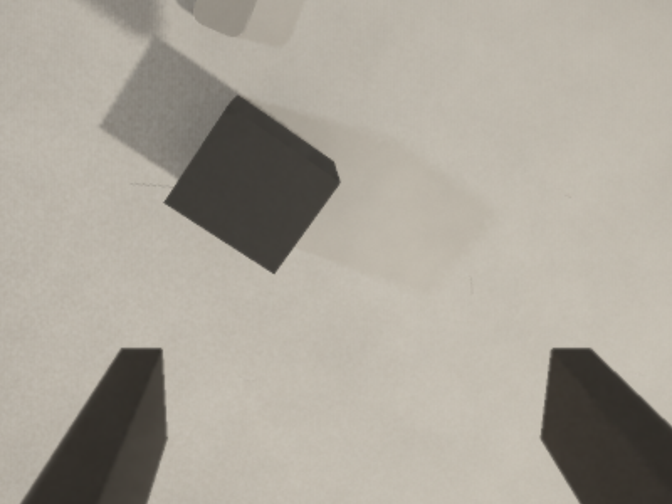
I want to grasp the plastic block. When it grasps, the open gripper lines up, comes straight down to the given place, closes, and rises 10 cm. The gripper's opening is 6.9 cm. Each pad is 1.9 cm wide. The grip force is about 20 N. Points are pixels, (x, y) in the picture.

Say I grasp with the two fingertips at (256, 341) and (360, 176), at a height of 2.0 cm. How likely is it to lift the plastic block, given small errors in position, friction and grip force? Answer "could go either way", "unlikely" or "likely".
unlikely
